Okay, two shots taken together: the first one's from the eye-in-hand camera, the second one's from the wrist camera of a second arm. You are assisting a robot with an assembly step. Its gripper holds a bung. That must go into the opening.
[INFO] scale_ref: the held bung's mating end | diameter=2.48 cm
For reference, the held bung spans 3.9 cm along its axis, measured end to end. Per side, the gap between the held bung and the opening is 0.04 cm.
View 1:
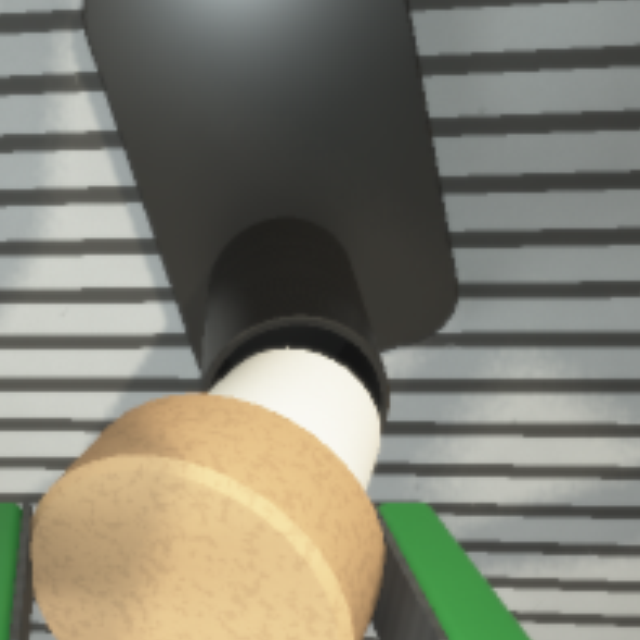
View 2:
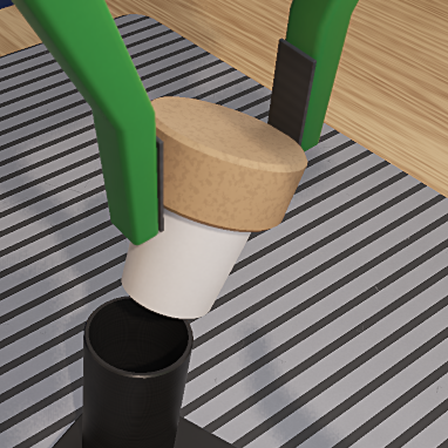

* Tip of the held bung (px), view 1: [294, 428]
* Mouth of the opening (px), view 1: [292, 407]
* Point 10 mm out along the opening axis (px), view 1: [295, 438]
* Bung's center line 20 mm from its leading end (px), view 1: [240, 511]
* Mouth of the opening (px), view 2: [138, 333]
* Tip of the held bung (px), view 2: [166, 291]
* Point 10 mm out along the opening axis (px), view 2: [141, 306]
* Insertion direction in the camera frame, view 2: [-0.02, 0.65, 0.76]
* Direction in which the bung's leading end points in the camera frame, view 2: [-0.26, 0.79, 0.55]
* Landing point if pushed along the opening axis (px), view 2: [158, 347]
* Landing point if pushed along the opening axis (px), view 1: [287, 365]

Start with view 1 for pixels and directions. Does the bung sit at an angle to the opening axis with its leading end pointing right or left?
Right

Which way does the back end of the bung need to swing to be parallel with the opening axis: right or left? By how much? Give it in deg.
20° right

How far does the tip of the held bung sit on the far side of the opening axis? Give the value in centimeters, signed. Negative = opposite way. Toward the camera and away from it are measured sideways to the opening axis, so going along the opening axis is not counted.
-0.7

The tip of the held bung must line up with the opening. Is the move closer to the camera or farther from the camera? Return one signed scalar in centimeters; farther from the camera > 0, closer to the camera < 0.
0.7

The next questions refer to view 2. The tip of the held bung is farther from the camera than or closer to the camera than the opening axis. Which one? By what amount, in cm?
0.4 cm closer
